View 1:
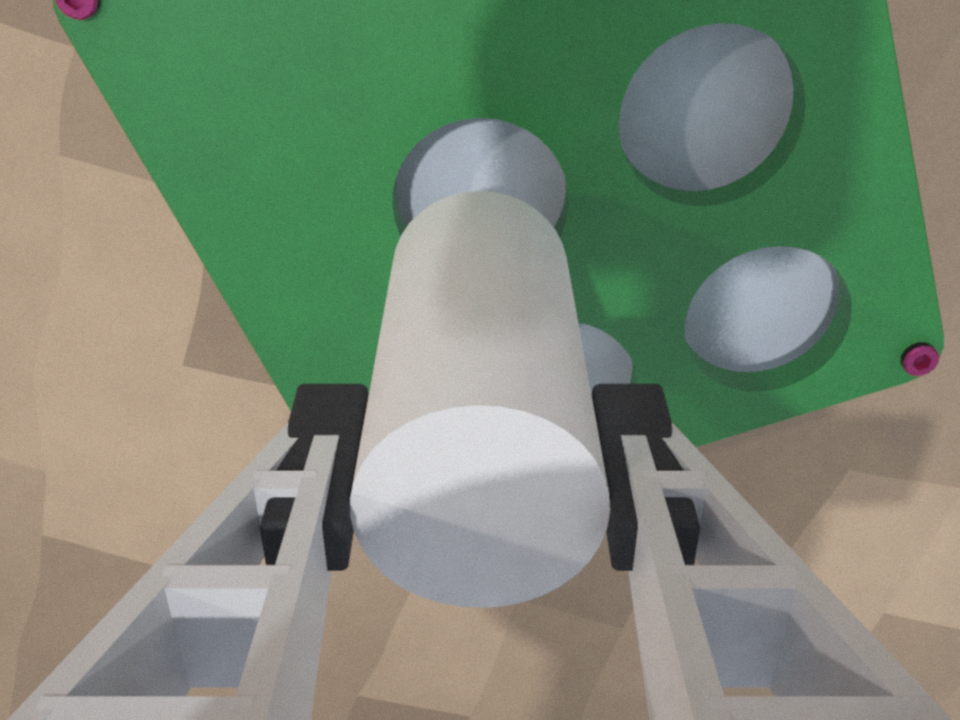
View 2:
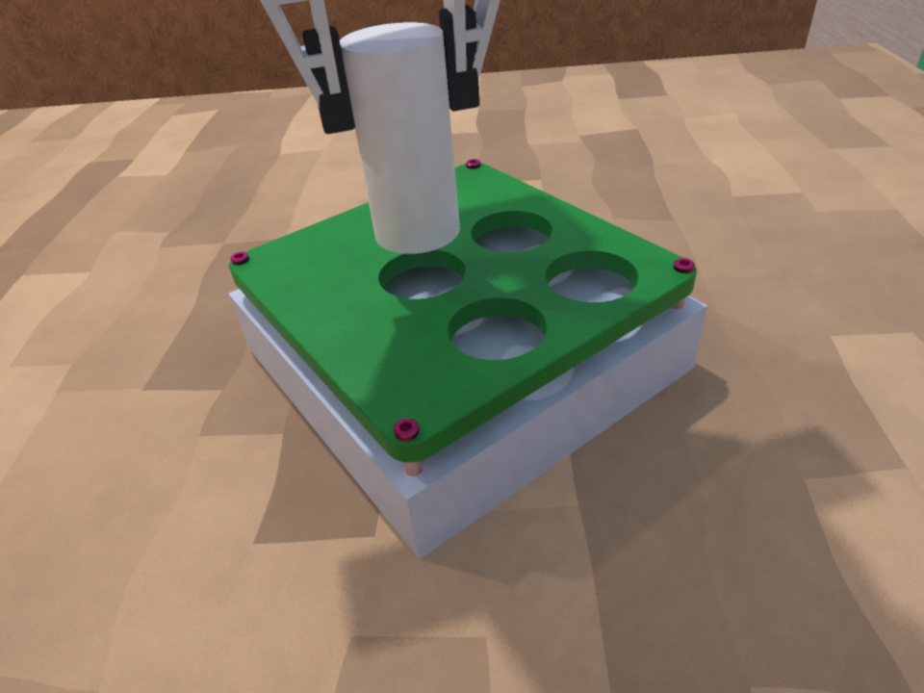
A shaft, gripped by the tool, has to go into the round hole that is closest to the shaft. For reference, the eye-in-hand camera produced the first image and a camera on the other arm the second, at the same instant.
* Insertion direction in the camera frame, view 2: [0.08, 0.76, 0.65]
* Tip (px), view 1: (479, 273)
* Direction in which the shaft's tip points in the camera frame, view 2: [0.08, 0.76, 0.65]
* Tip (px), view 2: (417, 230)
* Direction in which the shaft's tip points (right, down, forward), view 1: [0.00, -0.51, 0.86]
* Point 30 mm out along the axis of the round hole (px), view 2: (411, 196)
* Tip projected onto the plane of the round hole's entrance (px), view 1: (479, 226)
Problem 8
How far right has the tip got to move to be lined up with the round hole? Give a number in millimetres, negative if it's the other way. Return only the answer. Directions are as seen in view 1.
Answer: 0
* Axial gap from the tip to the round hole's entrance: 19 mm
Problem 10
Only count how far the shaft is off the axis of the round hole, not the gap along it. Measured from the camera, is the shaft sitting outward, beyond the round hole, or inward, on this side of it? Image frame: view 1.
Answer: Outward
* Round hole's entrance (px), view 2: (421, 272)
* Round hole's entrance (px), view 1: (480, 205)
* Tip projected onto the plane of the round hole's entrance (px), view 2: (424, 279)
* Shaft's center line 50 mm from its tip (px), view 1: (479, 459)
